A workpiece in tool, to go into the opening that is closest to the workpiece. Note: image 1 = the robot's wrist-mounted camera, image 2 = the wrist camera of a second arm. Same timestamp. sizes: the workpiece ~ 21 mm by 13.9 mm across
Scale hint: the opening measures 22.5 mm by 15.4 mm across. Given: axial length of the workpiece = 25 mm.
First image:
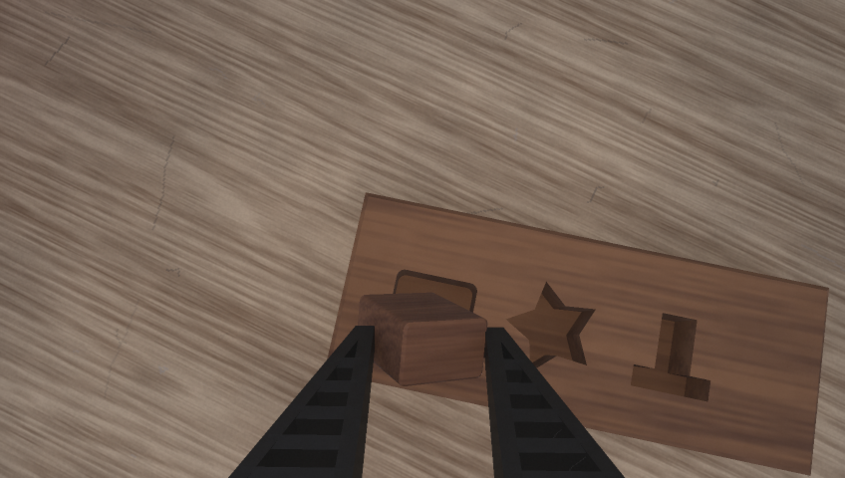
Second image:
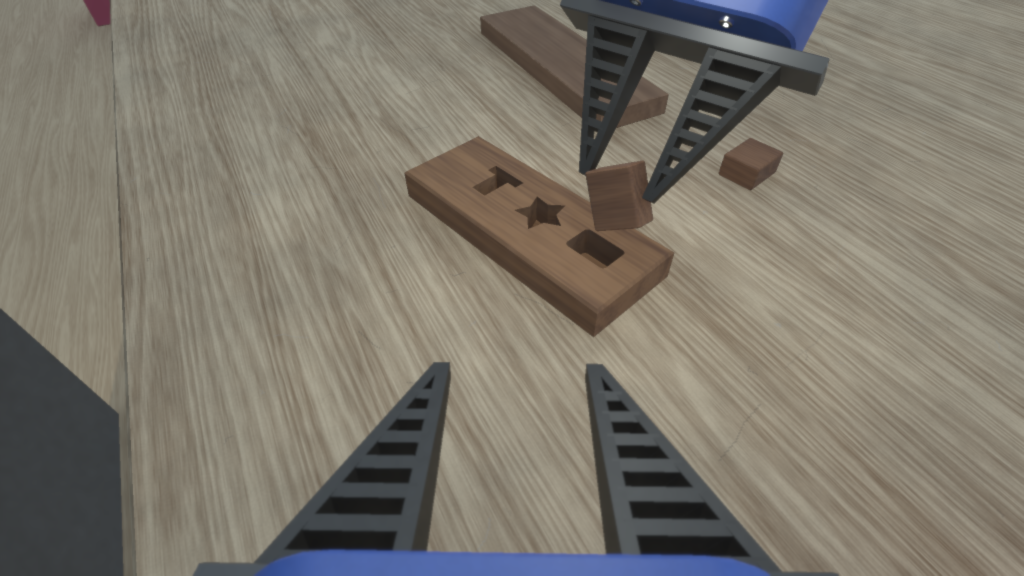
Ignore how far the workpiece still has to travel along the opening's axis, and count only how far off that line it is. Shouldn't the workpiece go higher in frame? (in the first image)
Yes

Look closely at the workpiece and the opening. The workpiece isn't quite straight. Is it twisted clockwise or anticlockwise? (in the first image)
anticlockwise

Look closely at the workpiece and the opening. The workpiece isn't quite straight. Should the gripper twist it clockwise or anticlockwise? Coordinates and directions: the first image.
clockwise

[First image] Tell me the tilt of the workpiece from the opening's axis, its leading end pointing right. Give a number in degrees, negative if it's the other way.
-28

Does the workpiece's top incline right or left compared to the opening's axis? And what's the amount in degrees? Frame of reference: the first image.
right, 28°

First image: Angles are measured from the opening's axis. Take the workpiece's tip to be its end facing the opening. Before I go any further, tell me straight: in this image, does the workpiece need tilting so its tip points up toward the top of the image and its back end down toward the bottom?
No

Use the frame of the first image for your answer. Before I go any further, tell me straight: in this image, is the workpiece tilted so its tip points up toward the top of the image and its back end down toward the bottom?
Yes

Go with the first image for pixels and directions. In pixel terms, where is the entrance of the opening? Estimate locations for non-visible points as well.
(432, 303)

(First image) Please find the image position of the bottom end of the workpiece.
(396, 319)

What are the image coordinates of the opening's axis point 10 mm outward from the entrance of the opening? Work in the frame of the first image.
(433, 301)

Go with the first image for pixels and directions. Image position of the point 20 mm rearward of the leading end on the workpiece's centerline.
(435, 345)

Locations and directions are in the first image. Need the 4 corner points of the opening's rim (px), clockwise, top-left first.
(398, 268), (478, 284), (467, 340), (386, 323)

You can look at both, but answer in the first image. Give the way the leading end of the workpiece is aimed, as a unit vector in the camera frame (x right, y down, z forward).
[-0.47, -0.17, 0.87]

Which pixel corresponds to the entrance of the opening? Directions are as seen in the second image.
(595, 248)

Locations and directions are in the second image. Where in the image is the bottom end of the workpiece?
(624, 226)

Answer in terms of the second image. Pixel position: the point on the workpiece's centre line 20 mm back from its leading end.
(616, 178)

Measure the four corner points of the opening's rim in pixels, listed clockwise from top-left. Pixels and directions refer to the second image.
(564, 243), (587, 227), (626, 252), (603, 269)

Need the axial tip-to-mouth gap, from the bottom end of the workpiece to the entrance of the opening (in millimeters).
14 mm

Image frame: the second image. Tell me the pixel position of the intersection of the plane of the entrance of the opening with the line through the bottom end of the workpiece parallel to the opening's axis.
(619, 250)

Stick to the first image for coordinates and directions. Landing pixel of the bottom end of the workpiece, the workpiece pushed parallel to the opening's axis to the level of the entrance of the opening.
(397, 321)
